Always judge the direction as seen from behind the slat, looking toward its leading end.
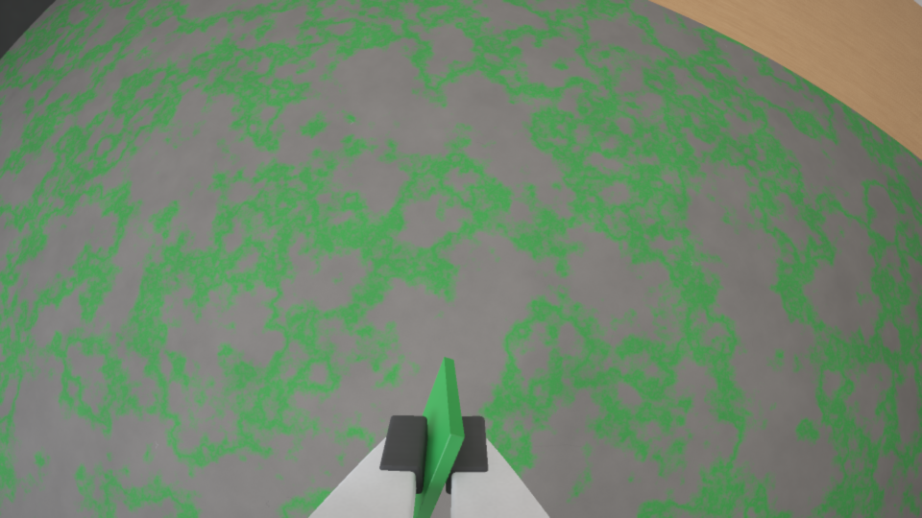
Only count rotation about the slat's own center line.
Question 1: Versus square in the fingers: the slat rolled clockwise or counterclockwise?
clockwise
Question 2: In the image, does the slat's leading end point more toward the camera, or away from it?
away
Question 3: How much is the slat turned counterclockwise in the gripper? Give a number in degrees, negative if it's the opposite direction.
-20
